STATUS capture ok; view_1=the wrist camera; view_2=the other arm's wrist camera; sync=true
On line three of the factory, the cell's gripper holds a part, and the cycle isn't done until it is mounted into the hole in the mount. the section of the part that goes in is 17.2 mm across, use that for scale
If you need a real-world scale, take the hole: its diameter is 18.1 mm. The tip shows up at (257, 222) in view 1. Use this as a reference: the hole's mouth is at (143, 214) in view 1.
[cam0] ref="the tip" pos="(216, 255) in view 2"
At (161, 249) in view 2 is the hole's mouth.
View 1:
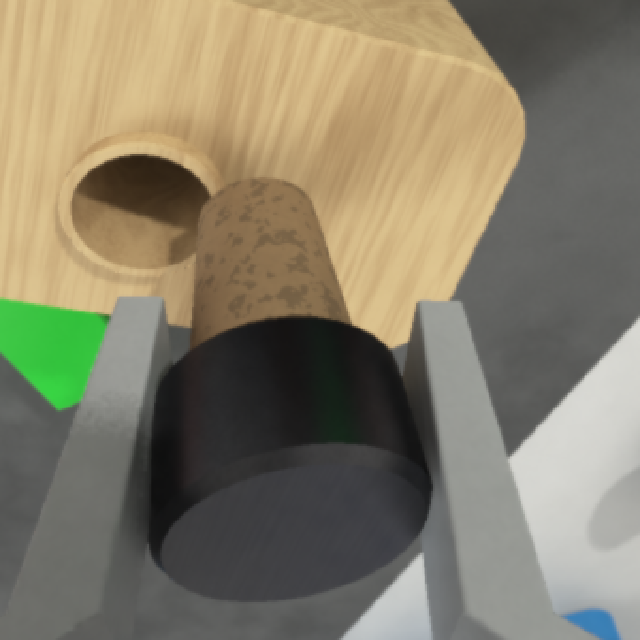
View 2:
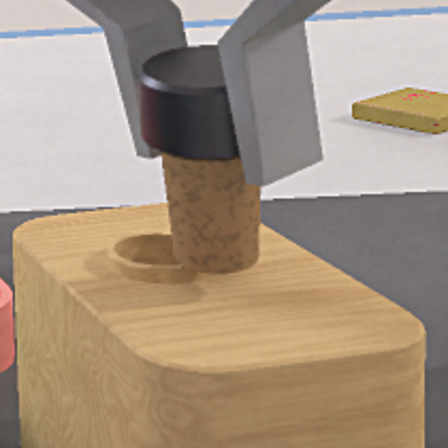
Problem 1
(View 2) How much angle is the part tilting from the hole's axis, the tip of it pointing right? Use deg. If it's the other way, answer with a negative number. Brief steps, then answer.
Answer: Tip at (216, 255)
30 mm back along its center line: (208, 104)
If it were straight, that would be at (213, 98)
The difference has a component of 5.8 px left
At about 5.84 px/mm, that's 5.8 / 5.84 = 1.0 mm
Its tail end leans asin(1.0 / 30) = 2° that way, so its tip points right
Answer: 2
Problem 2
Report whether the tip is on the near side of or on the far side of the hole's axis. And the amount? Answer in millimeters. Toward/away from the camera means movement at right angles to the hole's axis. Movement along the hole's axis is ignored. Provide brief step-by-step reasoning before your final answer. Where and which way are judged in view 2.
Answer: View 2: tip at (216, 255), hole at (161, 249)
View 1: tip at (257, 222), hole at (143, 214)
Let g be the gap along the axis, d the offset away from view 2's camera, and s the offset to the right in view 2
s ≈ 9.9 mm
In view 2 it looks -0.8 mm out along the axis: 0.94 g + 0.34 d - 0.01 s = -0.8
In view 1 it looks 14.0 mm across the axis (right is positive): -0.9 d + 0.44 s = 14.0
Solving: g = 3.1 mm, d = -10.7 mm
Answer: Near side, 10.7 mm
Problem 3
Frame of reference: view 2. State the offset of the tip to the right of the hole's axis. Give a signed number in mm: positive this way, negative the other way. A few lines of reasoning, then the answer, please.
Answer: Tip at (216, 255), hole at (161, 249)
Gap along the axis ≈ 3.1 mm
Pushed straight in, it lands at (216, 270)
Its miss has a component of 54.5 px right
Scale that way ≈ 5.52 px/mm
Offset = 54.5 / 5.52 = 9.9 mm
Answer: 9.9
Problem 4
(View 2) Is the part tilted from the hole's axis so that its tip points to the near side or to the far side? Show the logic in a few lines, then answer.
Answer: Tip at (216, 255)
30 mm back along its center line: (208, 104)
If it were straight, that would be at (213, 98)
The difference has a component of 5.2 px to the near side
At about 1.34 px/mm, that's 5.2 / 1.34 = 3.9 mm
Its tail end leans asin(3.9 / 30) = 7° that way, so its tip points to the far side
Answer: Far side
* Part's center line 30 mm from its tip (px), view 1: (286, 451)
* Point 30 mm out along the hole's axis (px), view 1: (98, 414)
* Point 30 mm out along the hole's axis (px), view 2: (158, 100)
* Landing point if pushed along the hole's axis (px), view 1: (257, 208)
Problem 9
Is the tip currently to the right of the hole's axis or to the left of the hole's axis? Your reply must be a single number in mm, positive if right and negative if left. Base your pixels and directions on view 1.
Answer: 14.4
